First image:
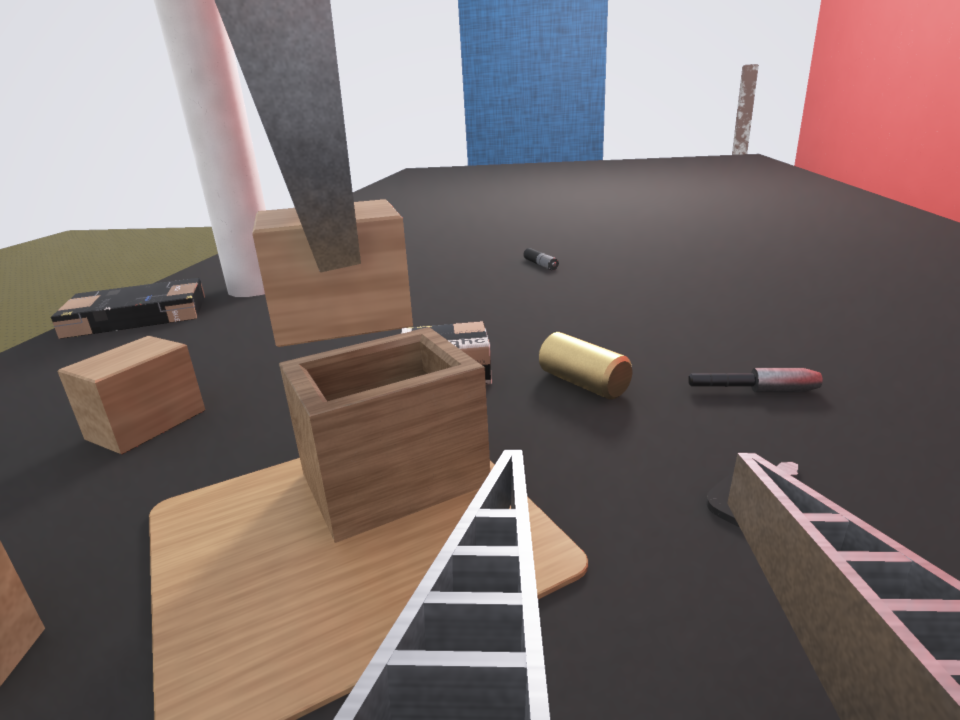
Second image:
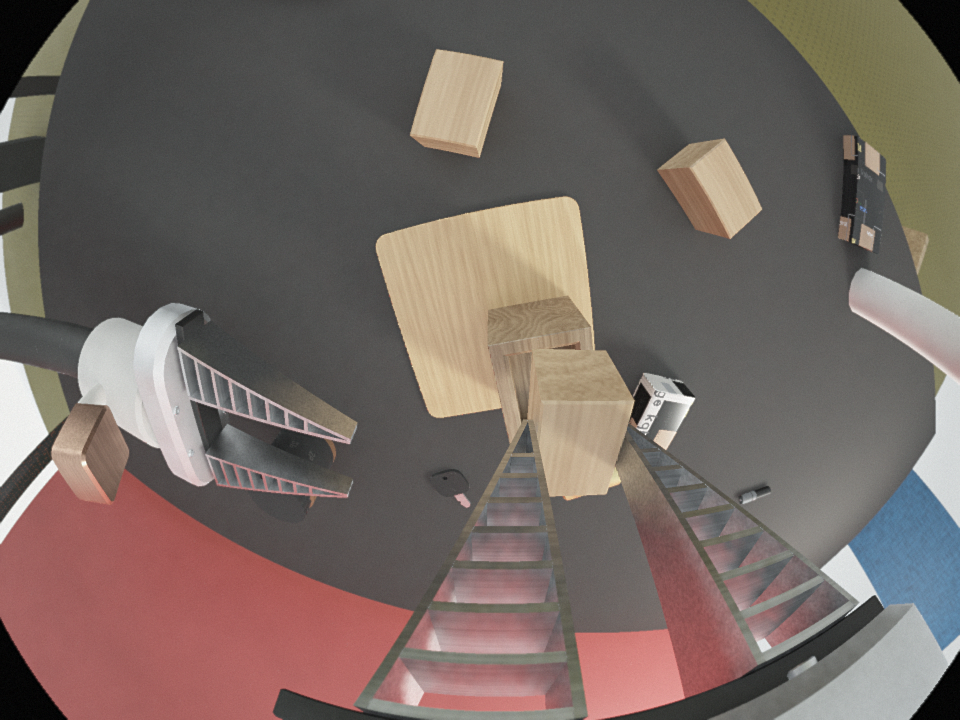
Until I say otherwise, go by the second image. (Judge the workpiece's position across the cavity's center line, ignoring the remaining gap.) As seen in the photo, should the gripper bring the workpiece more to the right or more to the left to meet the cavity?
It should bring it more to the left.

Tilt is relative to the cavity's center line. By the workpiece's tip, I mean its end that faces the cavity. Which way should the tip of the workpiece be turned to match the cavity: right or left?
Left

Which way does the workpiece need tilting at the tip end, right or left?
Left

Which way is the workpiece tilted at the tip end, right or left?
Right

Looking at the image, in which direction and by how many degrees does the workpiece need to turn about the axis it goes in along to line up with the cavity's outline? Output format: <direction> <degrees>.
counterclockwise 12

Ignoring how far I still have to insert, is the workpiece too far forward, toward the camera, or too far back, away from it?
It's too far forward.

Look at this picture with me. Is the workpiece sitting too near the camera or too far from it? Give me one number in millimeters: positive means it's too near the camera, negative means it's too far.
+8 mm

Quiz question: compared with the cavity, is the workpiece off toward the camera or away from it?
Toward it
